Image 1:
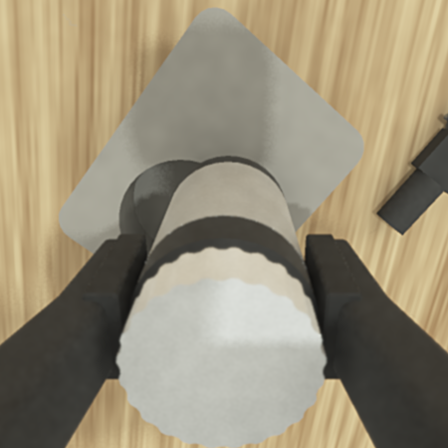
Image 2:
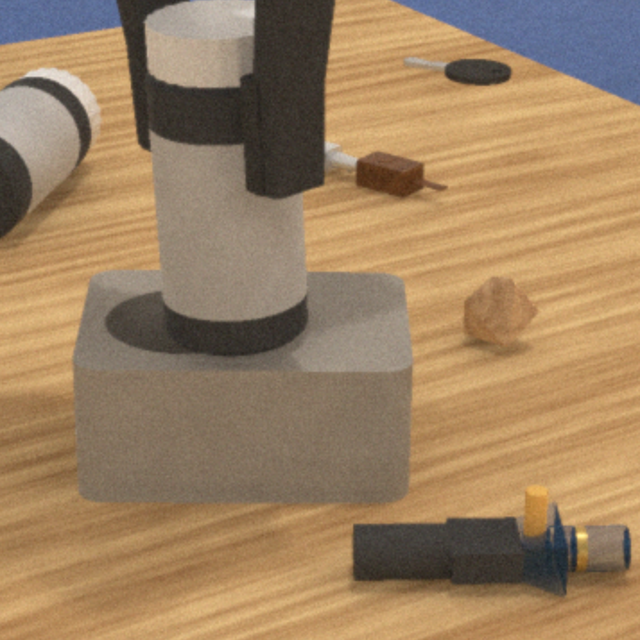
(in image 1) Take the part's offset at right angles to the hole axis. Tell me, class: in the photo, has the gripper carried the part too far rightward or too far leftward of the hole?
It has carried it too far rightward.
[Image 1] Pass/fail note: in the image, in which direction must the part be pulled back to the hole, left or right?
Left
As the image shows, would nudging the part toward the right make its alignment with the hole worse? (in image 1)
Yes
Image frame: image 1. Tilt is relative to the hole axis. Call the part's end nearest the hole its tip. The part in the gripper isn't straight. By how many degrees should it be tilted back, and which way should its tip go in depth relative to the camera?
3°, tip away from the camera
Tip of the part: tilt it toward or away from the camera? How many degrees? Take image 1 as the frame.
Away, 3°
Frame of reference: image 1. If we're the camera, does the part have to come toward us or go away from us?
away from us
